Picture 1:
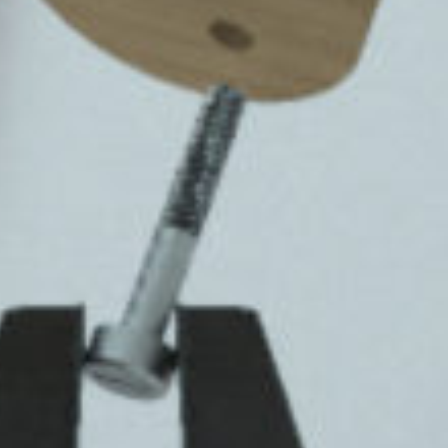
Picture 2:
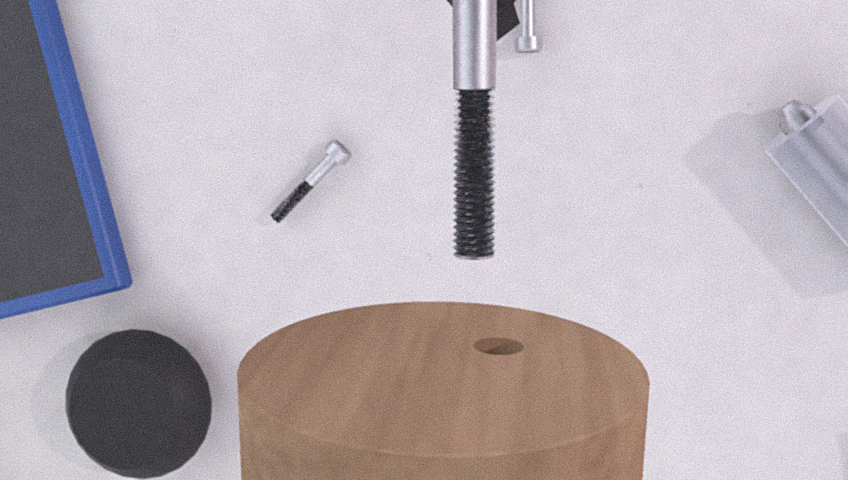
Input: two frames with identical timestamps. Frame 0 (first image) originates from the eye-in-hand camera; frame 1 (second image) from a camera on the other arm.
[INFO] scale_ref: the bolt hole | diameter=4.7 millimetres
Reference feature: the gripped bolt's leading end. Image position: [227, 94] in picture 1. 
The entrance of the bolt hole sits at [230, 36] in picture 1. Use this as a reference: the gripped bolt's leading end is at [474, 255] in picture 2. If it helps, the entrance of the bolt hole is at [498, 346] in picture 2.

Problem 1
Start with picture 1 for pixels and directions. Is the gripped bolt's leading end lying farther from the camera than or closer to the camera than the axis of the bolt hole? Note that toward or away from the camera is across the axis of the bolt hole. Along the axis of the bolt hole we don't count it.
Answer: Closer
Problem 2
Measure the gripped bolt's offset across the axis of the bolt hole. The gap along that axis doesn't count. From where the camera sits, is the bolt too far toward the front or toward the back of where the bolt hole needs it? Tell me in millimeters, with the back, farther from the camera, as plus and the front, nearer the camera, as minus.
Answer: -3.2 mm
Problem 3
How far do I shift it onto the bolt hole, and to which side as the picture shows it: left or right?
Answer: 1.8 mm to the left
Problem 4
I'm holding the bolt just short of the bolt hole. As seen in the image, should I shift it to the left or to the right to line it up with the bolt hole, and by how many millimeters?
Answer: To the left, 1.8 mm
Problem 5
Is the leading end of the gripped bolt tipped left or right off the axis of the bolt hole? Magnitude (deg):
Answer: 2° left
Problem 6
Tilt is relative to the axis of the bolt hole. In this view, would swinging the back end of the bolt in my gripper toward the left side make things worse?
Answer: No
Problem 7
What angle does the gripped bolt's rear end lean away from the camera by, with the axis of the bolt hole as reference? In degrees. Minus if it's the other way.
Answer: -2
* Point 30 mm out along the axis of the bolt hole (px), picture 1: [114, 310]
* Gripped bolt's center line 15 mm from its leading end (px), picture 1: [177, 235]
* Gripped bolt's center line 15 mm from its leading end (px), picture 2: [474, 91]
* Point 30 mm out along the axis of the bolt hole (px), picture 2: [509, 6]
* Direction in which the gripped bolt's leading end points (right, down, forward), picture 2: [0.01, 0.98, 0.18]
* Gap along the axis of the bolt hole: 7.7 mm
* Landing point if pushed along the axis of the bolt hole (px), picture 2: [472, 335]
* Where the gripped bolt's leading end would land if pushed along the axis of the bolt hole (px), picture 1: [255, 27]
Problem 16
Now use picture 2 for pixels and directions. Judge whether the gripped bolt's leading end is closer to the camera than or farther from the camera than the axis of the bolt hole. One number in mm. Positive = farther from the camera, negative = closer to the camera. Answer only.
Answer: 2.7
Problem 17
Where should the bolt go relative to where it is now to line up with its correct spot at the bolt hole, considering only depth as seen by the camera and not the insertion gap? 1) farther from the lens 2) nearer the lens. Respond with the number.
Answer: 2
